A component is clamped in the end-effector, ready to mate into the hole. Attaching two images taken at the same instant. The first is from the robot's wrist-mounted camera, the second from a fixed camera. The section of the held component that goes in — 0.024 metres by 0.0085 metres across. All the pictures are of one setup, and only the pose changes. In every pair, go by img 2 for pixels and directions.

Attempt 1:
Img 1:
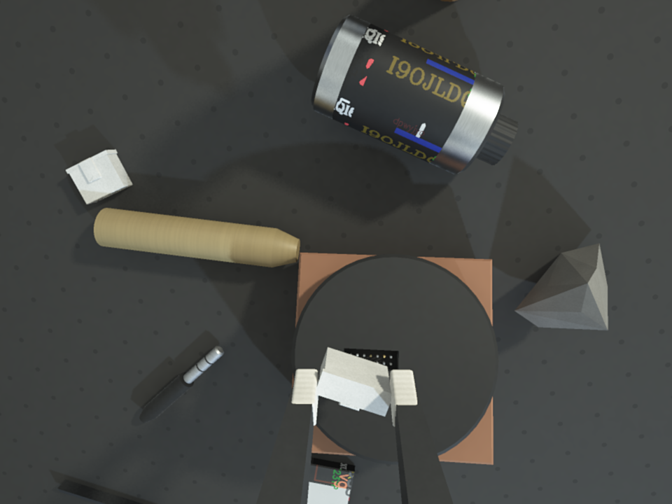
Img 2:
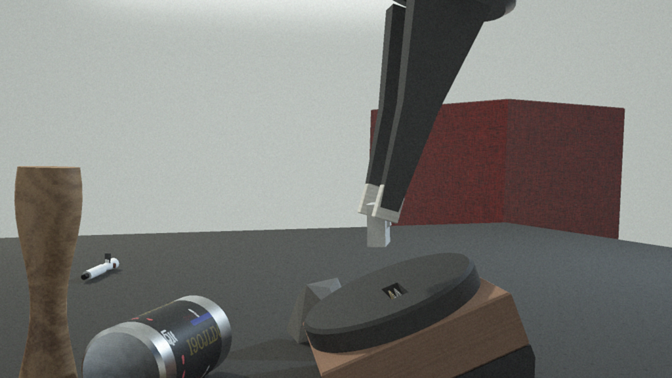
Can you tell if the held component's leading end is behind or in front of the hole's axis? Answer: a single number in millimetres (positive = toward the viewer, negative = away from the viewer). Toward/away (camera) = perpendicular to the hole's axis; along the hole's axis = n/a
7
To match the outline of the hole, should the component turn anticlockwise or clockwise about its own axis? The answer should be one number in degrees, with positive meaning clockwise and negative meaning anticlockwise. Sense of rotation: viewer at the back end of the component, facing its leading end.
-17
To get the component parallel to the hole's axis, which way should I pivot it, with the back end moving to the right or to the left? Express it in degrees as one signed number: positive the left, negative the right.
21
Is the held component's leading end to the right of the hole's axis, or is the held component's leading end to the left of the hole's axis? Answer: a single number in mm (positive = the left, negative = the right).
-1
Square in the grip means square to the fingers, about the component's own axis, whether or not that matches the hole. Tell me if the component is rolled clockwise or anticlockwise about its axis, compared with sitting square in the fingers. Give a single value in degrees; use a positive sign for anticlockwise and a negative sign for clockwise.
-19

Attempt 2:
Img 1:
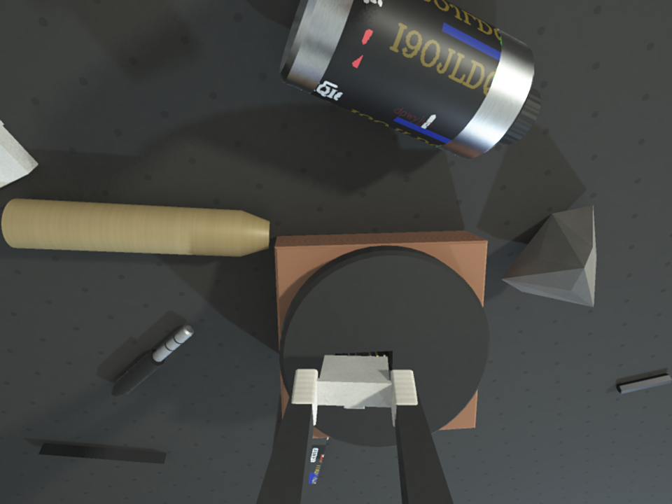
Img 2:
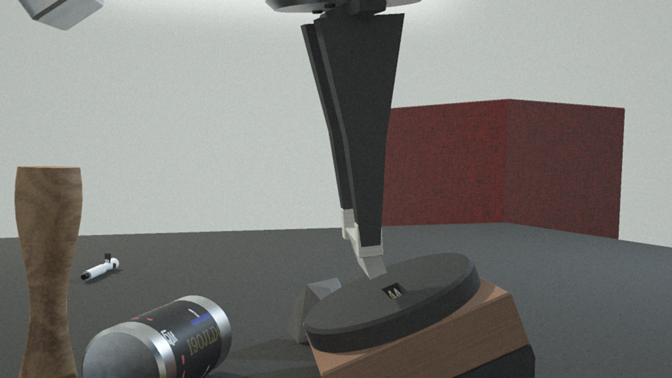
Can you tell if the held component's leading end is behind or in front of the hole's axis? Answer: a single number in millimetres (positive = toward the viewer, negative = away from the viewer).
6
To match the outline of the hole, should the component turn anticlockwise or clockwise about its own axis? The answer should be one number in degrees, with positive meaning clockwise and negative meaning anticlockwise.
0
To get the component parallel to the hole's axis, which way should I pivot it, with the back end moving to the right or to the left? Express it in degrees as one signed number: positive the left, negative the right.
2
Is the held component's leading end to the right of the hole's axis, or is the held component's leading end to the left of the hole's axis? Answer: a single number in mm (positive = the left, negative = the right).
6
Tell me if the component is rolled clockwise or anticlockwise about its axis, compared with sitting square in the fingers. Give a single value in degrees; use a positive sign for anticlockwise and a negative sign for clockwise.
0

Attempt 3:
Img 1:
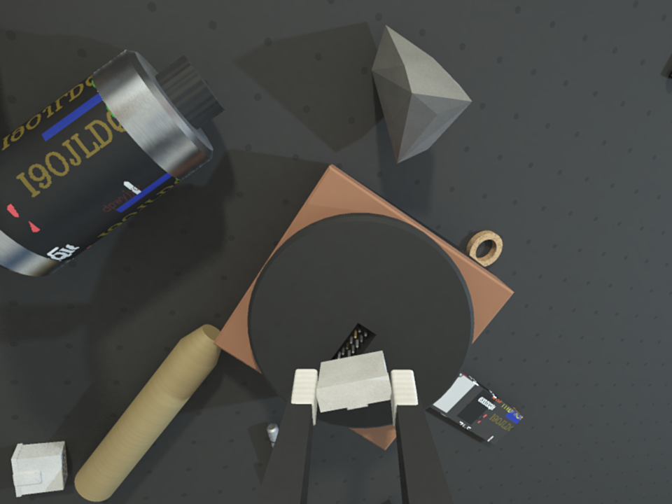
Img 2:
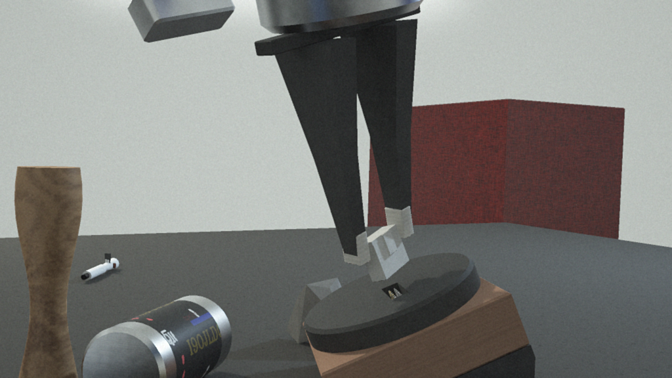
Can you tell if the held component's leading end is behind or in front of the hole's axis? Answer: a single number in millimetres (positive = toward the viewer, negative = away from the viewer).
0
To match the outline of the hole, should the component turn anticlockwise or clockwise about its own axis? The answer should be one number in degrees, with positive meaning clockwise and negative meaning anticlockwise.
-43
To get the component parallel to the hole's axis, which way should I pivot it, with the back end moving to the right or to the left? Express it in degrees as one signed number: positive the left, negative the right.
0
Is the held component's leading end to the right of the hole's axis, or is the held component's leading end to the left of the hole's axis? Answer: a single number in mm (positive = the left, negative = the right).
-2
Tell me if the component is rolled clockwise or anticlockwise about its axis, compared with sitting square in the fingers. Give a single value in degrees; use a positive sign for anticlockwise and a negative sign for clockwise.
12
